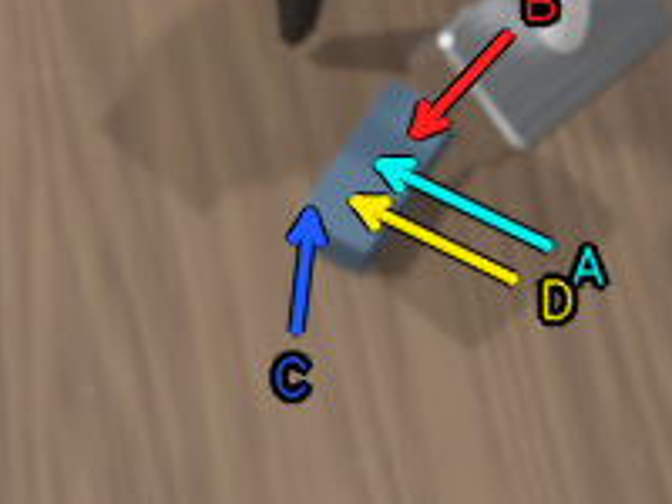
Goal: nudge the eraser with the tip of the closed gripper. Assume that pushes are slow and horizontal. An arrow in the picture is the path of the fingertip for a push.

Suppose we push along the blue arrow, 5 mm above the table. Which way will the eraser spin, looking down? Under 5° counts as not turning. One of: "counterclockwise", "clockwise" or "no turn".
clockwise
